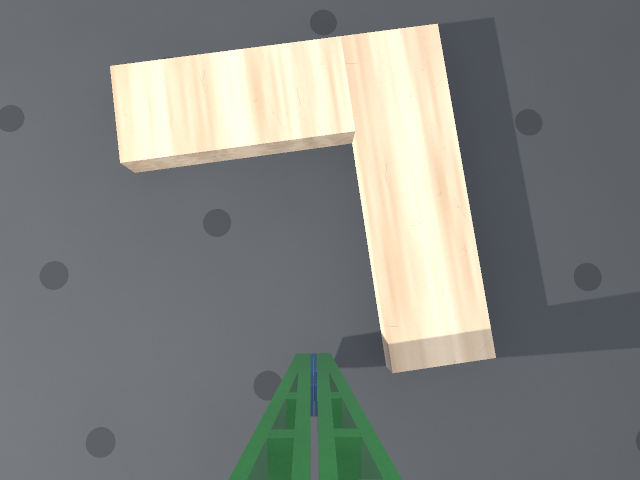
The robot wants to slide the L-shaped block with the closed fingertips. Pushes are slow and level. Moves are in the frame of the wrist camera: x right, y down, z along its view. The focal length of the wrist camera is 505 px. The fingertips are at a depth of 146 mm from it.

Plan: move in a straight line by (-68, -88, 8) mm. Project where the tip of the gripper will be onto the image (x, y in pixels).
(89, 70)

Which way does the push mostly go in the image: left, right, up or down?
up

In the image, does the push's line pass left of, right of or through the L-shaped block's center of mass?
Left of it

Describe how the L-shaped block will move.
It slides, and turns clockwise by about 20° (seen from above).
